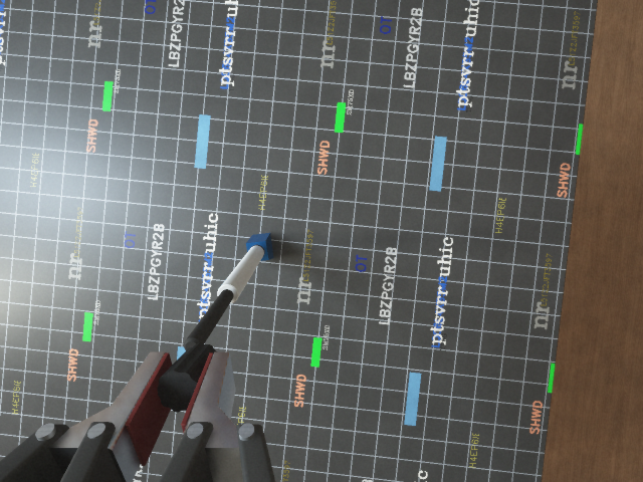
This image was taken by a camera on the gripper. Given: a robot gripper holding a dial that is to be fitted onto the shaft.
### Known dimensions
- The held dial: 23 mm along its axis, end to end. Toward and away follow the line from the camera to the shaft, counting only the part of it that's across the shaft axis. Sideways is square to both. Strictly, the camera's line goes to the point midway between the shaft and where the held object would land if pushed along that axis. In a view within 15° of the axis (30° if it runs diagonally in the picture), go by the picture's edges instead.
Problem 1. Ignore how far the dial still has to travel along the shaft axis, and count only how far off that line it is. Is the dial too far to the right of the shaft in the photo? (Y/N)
Y
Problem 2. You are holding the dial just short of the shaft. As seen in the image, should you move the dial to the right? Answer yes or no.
No
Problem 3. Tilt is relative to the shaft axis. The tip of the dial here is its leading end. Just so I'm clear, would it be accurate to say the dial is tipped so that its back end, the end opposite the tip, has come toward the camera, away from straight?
Yes
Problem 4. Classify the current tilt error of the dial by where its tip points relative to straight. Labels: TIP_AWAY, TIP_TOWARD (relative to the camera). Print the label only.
TIP_AWAY
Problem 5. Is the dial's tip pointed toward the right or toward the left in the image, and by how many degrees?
Toward the right, 6°
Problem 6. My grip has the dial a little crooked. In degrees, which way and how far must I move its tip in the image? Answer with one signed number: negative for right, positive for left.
6°
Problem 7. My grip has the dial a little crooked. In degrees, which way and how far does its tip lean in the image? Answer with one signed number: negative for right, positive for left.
-6°
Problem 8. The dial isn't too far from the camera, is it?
No, it isn't.
